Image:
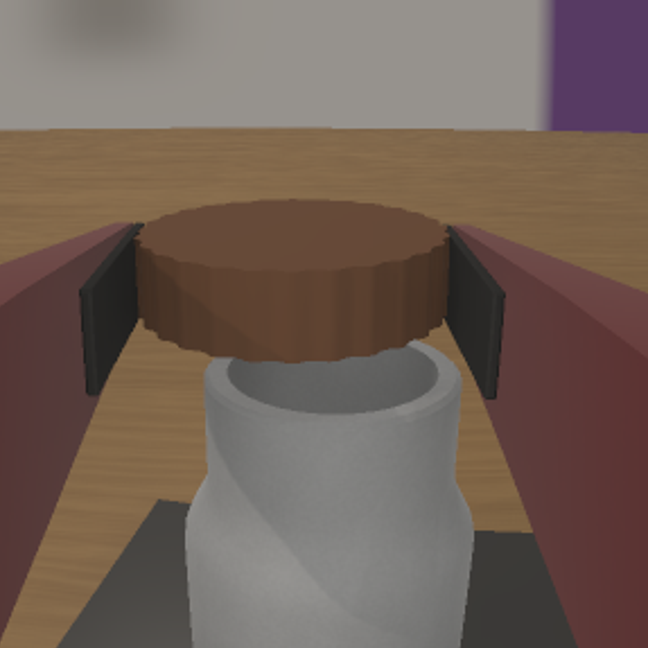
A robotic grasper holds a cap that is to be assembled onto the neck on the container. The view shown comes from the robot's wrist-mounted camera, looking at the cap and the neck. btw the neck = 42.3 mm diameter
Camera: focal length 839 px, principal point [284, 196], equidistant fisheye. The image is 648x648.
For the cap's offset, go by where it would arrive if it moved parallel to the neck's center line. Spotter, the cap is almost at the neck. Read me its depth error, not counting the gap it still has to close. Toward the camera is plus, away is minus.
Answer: -2 mm

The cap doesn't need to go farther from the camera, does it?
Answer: No, it doesn't.
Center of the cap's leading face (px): [292, 305]
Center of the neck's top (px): [333, 368]
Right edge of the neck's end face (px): [455, 368]
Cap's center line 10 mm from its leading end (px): [292, 246]
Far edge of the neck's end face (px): [330, 327]
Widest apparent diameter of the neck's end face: 246 px
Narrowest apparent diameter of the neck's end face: 95 px
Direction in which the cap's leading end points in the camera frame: [0.01, 0.98, 0.19]
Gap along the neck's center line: 10 mm
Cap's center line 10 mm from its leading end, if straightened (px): [292, 246]
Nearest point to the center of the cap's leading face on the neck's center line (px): [333, 310]
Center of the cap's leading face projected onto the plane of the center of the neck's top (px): [292, 364]
